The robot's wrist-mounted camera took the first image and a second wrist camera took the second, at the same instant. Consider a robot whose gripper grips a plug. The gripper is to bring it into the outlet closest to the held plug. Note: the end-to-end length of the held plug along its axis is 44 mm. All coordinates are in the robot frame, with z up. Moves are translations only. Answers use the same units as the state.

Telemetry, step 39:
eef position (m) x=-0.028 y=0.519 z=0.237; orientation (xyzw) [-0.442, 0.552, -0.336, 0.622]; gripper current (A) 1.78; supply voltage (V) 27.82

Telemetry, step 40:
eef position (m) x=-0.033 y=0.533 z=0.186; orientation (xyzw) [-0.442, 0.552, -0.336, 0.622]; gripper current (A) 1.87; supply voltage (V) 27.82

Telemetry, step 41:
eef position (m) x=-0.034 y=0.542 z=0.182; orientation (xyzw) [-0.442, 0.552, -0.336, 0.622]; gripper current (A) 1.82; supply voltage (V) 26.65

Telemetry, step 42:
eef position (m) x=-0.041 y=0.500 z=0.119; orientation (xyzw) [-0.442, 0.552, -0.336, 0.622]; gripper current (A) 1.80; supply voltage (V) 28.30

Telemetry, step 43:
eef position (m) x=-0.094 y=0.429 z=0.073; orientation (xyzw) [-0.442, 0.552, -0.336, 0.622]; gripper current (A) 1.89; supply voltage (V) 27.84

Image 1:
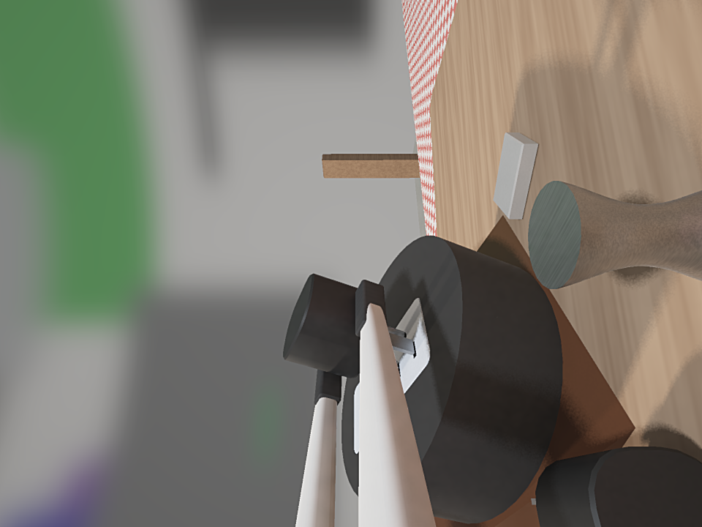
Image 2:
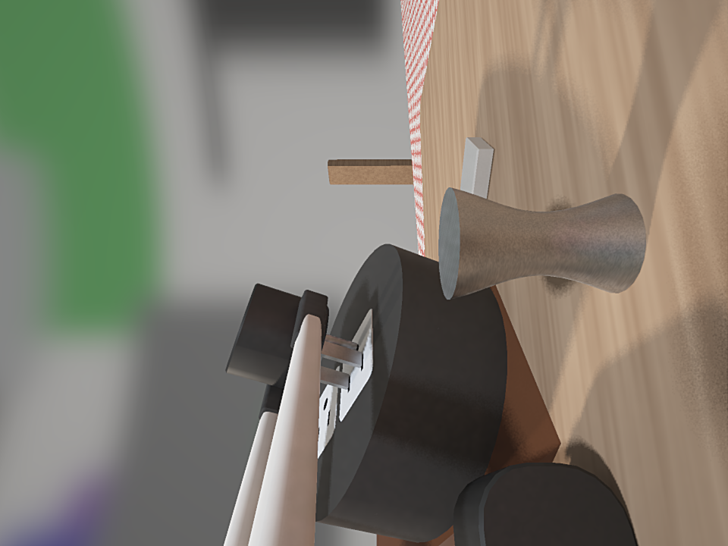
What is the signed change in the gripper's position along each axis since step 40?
x=-0.061 y=-0.104 z=-0.113
